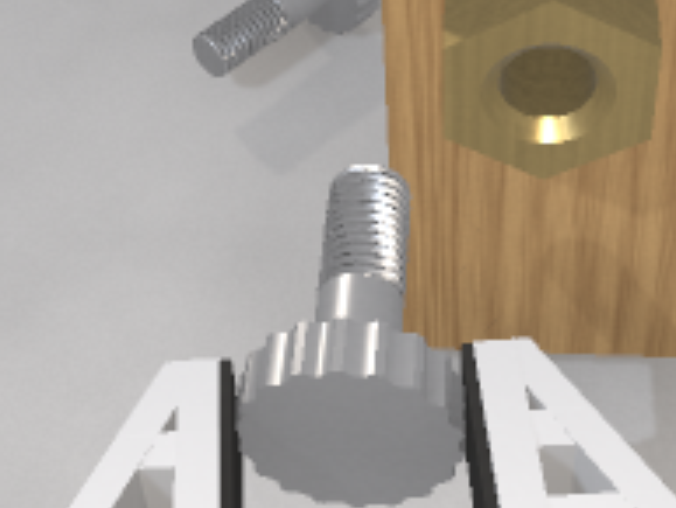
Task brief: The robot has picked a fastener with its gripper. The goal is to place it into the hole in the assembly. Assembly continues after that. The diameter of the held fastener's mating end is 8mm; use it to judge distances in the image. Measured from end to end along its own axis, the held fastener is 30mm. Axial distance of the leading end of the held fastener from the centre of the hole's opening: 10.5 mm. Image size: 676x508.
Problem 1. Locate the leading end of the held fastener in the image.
[370, 191]
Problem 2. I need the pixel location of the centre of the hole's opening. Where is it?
[547, 95]
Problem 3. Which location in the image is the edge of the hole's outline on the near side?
[551, 58]
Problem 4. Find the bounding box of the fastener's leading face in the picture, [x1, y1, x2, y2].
[330, 162, 410, 218]
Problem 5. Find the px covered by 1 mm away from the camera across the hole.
7.7
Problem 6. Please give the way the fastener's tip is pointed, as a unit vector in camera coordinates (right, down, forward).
[0.17, -0.71, 0.68]
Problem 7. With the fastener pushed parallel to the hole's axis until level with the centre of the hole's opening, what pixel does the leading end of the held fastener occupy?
[376, 117]
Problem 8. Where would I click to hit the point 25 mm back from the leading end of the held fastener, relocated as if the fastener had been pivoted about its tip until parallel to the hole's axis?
[351, 399]
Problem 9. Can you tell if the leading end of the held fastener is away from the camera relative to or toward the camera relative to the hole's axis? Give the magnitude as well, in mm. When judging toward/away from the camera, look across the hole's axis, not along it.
Away, 3 mm
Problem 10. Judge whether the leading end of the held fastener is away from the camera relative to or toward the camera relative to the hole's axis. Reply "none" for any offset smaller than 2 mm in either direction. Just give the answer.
Away
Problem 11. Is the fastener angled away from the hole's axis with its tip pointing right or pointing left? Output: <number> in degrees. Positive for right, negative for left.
0
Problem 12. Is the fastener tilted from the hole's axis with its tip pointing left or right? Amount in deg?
0°
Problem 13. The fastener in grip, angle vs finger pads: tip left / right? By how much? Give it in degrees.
Right, 8°
